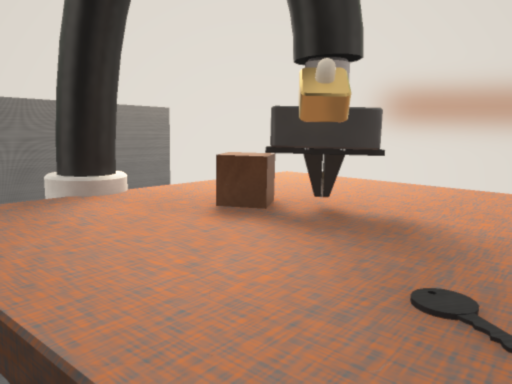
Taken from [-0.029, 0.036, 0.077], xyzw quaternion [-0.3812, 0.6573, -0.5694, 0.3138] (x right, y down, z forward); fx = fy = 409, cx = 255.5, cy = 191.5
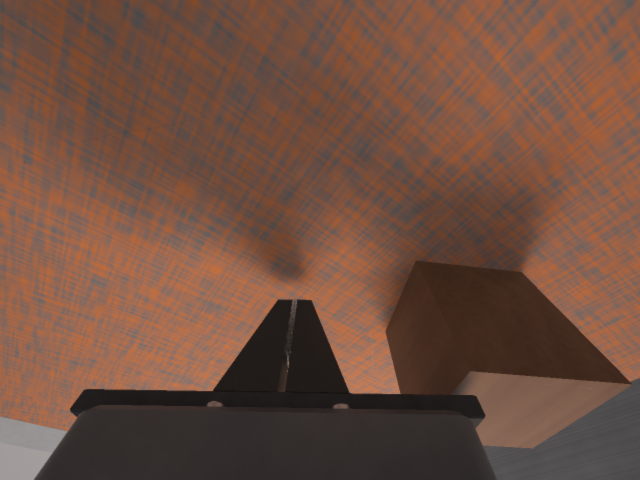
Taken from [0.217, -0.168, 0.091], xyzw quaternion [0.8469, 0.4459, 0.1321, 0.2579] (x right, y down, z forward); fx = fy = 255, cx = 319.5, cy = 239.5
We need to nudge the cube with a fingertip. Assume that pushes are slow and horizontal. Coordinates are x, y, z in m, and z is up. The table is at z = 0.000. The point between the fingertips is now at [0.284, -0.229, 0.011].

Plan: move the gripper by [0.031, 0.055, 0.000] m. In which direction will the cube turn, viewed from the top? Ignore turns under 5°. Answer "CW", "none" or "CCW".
CW

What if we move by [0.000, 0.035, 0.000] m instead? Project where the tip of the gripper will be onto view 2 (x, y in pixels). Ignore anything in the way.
[362, 273]

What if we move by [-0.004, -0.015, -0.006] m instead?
[266, 304]
